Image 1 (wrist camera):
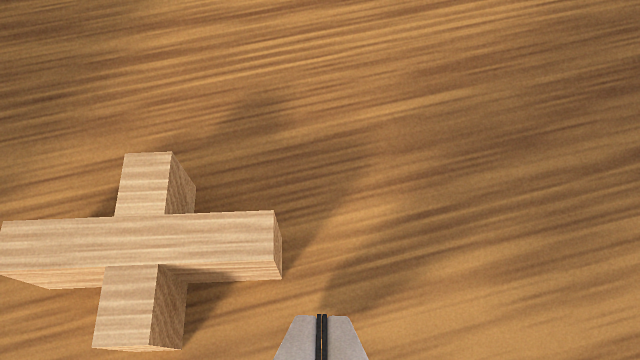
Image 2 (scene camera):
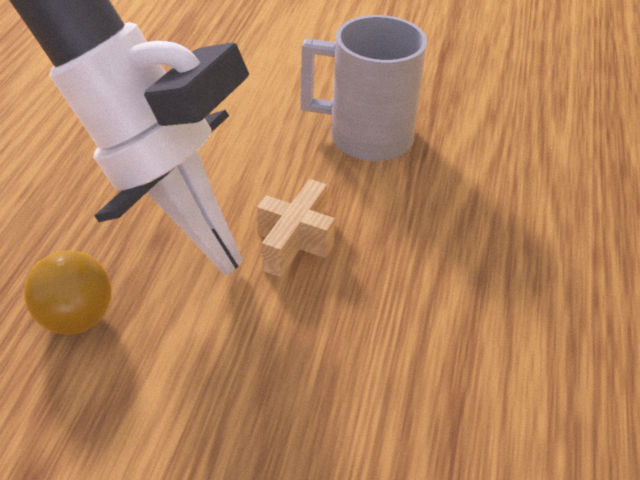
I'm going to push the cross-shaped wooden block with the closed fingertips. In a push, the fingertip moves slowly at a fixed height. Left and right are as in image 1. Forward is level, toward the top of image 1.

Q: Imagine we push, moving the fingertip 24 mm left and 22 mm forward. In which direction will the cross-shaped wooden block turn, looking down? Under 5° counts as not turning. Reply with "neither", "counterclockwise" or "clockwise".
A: counterclockwise

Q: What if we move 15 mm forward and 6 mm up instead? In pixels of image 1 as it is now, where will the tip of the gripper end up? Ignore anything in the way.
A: [321, 273]
